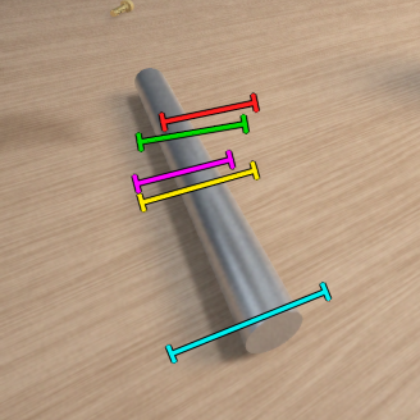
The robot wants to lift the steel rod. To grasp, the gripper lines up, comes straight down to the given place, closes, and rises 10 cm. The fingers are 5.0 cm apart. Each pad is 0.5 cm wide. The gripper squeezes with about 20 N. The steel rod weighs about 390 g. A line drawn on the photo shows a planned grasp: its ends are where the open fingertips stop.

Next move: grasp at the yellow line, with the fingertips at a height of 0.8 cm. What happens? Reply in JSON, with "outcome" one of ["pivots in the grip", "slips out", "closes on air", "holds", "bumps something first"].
{"outcome": "holds"}
